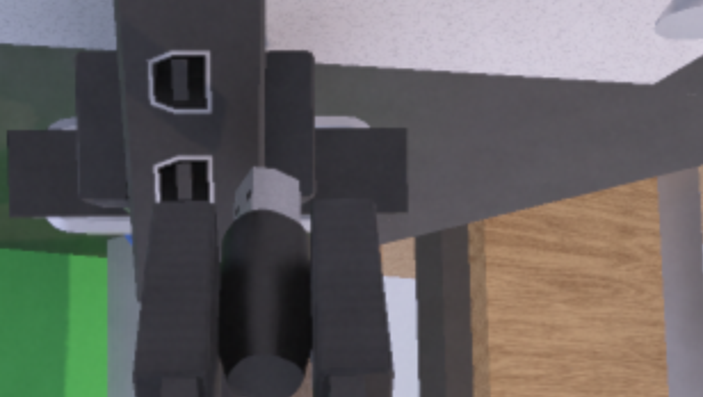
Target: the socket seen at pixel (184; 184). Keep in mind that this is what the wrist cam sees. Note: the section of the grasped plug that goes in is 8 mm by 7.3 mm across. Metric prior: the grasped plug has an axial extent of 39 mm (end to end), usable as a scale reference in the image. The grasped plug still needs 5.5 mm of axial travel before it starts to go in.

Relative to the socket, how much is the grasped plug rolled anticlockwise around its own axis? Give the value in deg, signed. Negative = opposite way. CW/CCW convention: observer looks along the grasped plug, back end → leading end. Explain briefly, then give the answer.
Across its leading end, its midline runs from (243, 178) to (285, 197)
Matched to the socket, that would run from (240, 188) to (288, 188)
So it's rolled about 30° clockwise
Final answer: -30
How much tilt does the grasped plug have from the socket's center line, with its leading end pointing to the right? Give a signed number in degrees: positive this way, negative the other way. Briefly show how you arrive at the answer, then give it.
Leading end at (264, 188)
30 mm back along its center line: (265, 330)
If it were straight, that would be at (272, 301)
The difference has a component of 6.4 px to the left
At about 7.65 px/mm, that's 6.4 / 7.65 = 0.8 mm
Its back end leans asin(0.8 / 30) = 2° that way, so its leading end points to the right
Final answer: 2
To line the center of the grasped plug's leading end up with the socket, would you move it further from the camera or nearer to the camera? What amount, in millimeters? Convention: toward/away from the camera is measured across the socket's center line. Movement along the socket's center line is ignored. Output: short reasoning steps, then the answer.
Leading end at (264, 188), socket at (184, 184)
Gap along the axis ≈ 5.5 mm
Pushed straight in, it lands at (263, 171)
Its miss has a component of 13.5 px nearer to the camera
Scale that way ≈ 5.68 px/mm
Offset = 13.5 / 5.68 = 2.4 mm
Final answer: further, 2.4 mm
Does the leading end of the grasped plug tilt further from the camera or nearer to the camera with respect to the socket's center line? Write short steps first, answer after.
Leading end at (264, 188)
30 mm back along its center line: (265, 330)
If it were straight, that would be at (272, 301)
The difference has a component of 30.2 px further from the camera
At about 6.21 px/mm, that's 30.2 / 6.21 = 4.9 mm
Its back end leans asin(4.9 / 30) = 9° that way, so its leading end points nearer to the camera
Final answer: nearer
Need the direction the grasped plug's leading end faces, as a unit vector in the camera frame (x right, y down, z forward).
[-0.01, -0.72, 0.70]
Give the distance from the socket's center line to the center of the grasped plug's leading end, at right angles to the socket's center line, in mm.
12.6 mm
